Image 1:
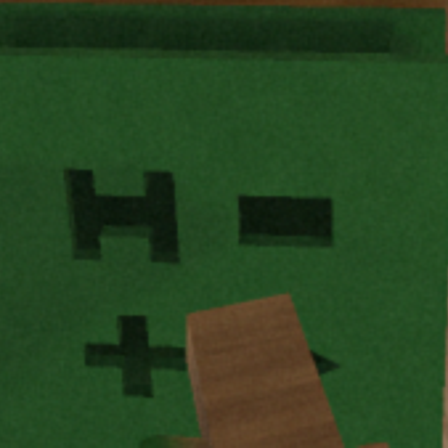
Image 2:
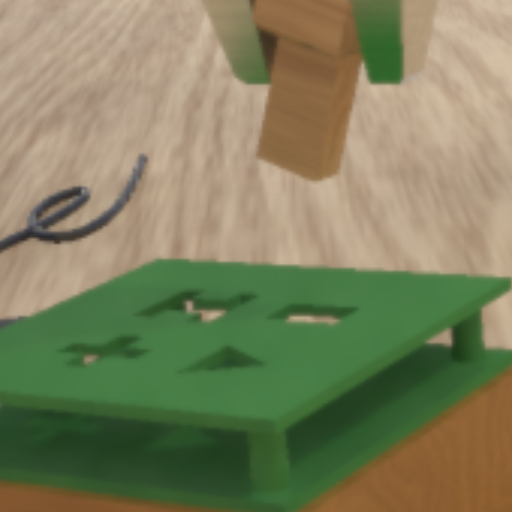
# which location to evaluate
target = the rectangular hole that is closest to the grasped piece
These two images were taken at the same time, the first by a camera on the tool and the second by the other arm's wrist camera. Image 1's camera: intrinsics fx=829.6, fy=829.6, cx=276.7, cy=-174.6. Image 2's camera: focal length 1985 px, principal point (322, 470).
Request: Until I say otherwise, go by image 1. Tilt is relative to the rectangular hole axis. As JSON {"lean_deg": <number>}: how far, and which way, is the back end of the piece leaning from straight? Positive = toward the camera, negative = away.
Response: {"lean_deg": 4}

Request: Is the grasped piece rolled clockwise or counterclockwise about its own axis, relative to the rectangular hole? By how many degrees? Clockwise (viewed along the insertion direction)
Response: 2° clockwise

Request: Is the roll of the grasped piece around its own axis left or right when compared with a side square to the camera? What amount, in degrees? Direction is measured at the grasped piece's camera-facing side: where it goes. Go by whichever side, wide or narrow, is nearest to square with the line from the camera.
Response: 12° right

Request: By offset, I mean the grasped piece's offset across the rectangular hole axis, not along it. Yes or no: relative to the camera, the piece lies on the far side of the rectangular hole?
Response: No

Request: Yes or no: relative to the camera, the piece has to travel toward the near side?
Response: No

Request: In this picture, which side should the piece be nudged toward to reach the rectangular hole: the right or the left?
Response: It should be nudged toward the right.

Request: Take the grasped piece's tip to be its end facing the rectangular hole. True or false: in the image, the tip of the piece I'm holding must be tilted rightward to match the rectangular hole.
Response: True

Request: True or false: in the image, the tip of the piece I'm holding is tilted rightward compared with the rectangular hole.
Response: False
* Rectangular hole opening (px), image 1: (284, 222)
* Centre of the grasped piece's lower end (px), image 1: (238, 328)
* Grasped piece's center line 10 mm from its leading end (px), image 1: (262, 417)
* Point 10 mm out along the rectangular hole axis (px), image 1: (279, 285)
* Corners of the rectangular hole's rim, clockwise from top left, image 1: (236, 195), (332, 198), (332, 248), (238, 245)
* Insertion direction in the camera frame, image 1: [0.07, -0.28, 0.96]
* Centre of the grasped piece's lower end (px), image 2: (297, 165)
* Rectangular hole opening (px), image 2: (312, 313)
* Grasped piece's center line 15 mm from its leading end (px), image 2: (316, 68)
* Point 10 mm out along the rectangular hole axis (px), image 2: (305, 247)
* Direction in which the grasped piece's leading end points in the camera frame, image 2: [-0.19, 0.86, 0.48]
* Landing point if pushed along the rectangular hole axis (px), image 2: (312, 302)
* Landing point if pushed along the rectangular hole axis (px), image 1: (257, 186)
